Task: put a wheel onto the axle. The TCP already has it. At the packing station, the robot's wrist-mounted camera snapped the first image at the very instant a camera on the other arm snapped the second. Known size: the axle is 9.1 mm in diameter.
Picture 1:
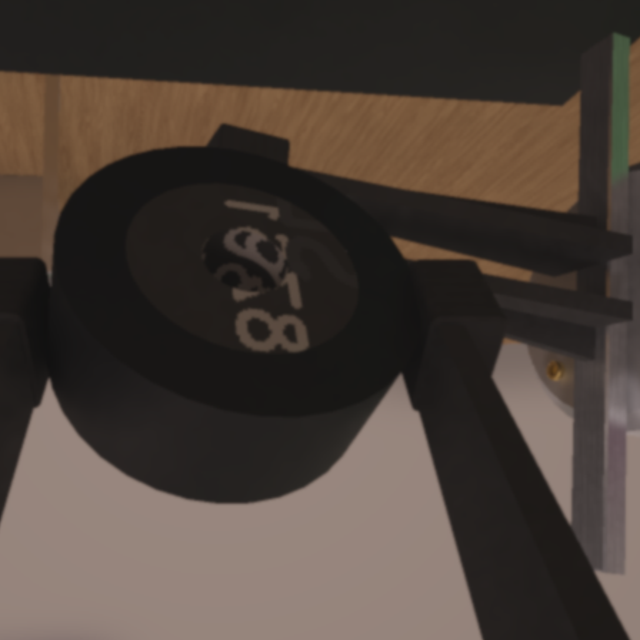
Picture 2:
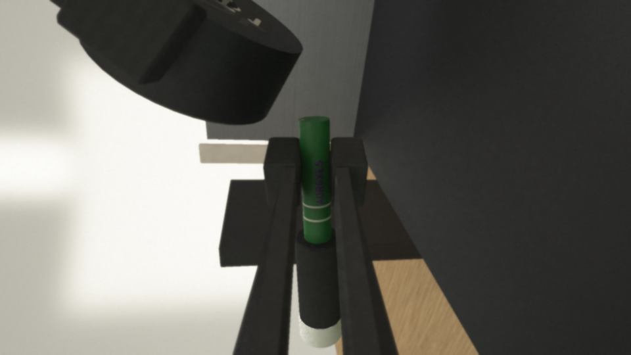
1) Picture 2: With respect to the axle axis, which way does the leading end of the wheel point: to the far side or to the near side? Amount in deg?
18.6 deg to the far side
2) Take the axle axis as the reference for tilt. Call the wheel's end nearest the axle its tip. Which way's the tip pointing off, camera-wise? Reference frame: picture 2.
Away from the camera.
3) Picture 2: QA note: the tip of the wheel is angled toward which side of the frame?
Left
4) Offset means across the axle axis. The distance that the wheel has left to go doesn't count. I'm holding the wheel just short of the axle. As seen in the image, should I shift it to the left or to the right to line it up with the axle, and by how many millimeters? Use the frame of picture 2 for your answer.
To the right, 33.4 mm
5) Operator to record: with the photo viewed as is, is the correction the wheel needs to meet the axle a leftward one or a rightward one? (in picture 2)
Rightward
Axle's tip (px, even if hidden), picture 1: (221, 181)
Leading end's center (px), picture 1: (209, 360)
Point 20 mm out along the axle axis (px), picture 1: (220, 130)
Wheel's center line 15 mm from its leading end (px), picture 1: (233, 291)
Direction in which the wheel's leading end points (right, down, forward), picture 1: [-0.22, 0.63, 0.74]
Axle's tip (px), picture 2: (314, 118)
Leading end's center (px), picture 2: (187, 71)
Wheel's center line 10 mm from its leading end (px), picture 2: (200, 37)
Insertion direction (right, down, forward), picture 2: [0.03, 0.93, 0.36]
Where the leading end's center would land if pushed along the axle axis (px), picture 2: (195, 123)
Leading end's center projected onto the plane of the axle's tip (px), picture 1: (211, 370)
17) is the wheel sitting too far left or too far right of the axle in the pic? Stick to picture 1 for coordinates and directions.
too far left
